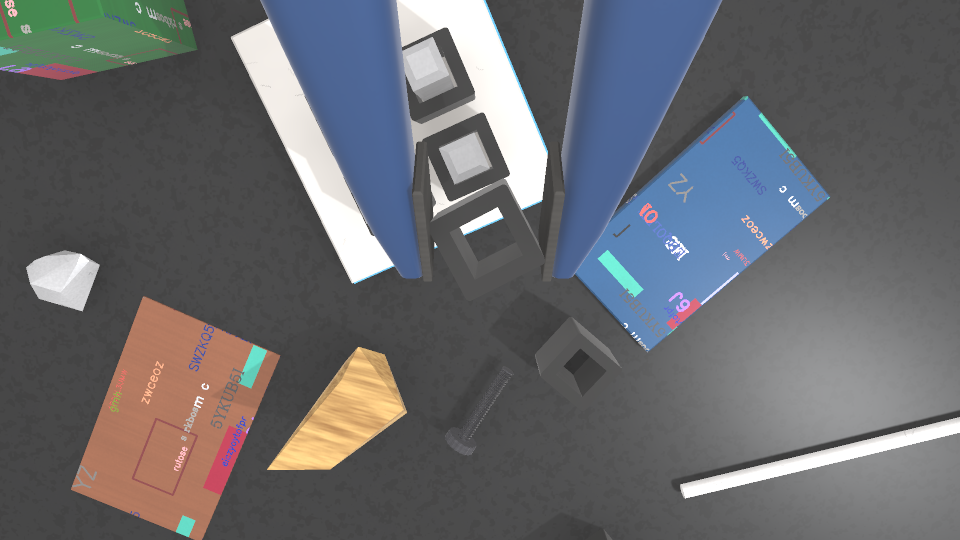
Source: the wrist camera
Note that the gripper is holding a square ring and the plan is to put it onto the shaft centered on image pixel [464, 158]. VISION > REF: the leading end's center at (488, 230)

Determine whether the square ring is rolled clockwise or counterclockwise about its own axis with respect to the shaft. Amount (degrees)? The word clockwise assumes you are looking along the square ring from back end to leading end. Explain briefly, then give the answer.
Across its leading end, its midline runs from (453, 248) to (522, 212)
Matched to the shaft, that would run from (452, 245) to (524, 214)
So it's rolled about 4° counterclockwise
=> 4° counterclockwise

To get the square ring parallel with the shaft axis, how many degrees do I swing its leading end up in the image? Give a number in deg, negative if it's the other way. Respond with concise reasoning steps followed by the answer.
Leading end at (488, 230)
20 mm back along its center line: (486, 242)
If it were straight, that would be at (489, 241)
The difference has a component of 1.4 px down in the image
At about 4.33 px/mm, that's 1.4 / 4.33 = 0.3 mm
Its back end leans asin(0.3 / 20) = 1° that way, so its leading end points up in the image
=> -1

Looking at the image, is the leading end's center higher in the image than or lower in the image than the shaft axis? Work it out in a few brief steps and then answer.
Leading end at (488, 230), shaft at (464, 158)
Gap along the axis ≈ 3.3 mm
Pushed straight on, it lands at (487, 228)
Its miss has a component of 69.9 px down in the image
Scale that way ≈ 3.82 px/mm
Offset = 69.9 / 3.82 = 18.3 mm
=> Lower

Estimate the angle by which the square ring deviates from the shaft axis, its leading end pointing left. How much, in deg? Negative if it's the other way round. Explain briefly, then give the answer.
Leading end at (488, 230)
20 mm back along its center line: (486, 242)
If it were straight, that would be at (489, 241)
The difference has a component of 2.8 px left
At about 4.37 px/mm, that's 2.8 / 4.37 = 0.6 mm
Its back end leans asin(0.6 / 20) = 2° that way, so its leading end points right
=> -2

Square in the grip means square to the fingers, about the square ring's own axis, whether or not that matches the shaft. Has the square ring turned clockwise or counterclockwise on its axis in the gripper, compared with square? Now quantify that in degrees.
28° counterclockwise

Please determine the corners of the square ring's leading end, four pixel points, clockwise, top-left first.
(435, 213), (504, 177), (540, 246), (471, 281)

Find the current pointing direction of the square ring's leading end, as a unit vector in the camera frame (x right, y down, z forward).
[0.03, -0.21, 0.98]

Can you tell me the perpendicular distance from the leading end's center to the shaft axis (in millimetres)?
19.3
